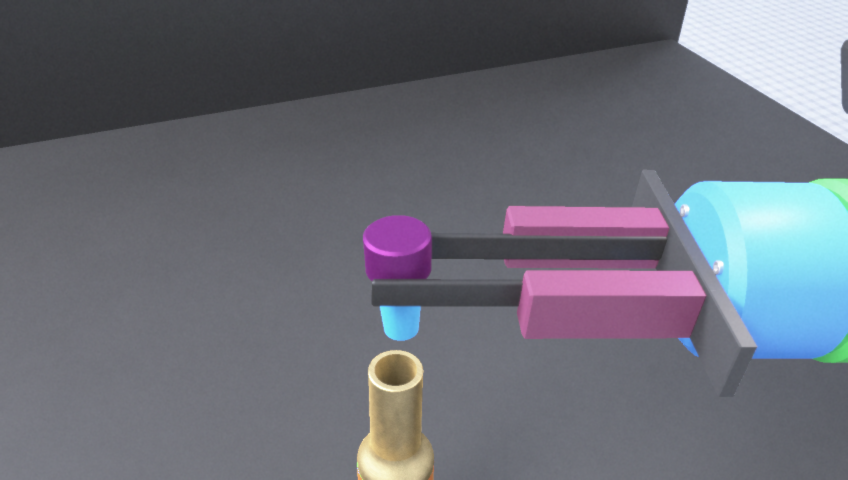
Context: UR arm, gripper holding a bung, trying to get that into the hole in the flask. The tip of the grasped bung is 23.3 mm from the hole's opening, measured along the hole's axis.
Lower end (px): (401, 328)
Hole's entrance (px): (395, 369)
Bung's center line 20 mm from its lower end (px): (399, 289)
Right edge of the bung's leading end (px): (418, 328)
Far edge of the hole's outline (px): (395, 353)
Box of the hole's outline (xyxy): [374, 353, 417, 385]
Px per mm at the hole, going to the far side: 1.8
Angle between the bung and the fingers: 94 deg
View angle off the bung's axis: 47 deg
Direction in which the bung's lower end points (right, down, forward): [0.02, 0.80, 0.59]
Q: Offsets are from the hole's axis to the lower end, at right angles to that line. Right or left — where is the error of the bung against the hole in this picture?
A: Right
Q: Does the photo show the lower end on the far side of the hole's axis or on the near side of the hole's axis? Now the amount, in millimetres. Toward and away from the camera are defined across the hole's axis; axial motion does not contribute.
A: 0.1 mm to the far side
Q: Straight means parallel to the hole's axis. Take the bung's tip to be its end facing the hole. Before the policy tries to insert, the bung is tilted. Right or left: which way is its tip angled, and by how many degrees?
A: Right, 2 degrees
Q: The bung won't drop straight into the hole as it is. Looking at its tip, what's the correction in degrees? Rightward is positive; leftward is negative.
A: -2°
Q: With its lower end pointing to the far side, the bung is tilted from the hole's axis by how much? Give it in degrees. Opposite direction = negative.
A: -1
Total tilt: 3 deg
